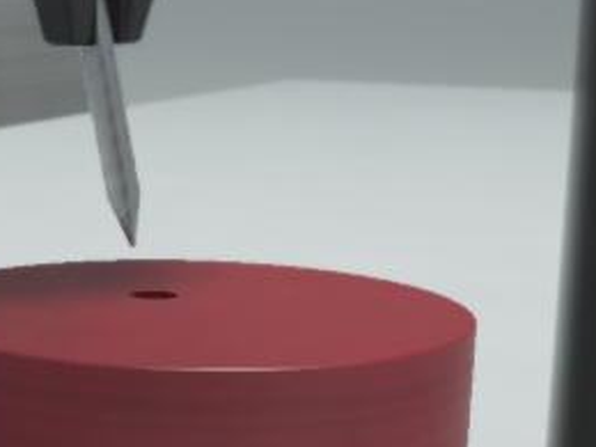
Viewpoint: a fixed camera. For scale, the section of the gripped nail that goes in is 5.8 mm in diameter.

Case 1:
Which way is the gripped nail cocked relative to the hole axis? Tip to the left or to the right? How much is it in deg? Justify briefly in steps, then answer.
Tip at (133, 246)
30 mm back along its center line: (100, 70)
If it were straight, that would be at (137, 64)
The difference has a component of 37.0 px to the left
At about 6.03 px/mm, that's 37.0 / 6.03 = 6.1 mm
Its top leans asin(6.1 / 30) = 12° that way, so its tip points to the right
Answer: Right, 12°
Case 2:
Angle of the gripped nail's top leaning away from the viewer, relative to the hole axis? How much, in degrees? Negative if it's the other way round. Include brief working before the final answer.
If it were straight, the gripped nail would be seen about 81° from end-on
It's seen about 95° from end-on
Its top leans 95 - 81 = 14° away from the viewer, so its tip points toward the viewer
Answer: 14
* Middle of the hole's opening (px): (153, 294)
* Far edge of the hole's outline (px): (153, 290)
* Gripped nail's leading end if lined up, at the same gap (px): (154, 249)
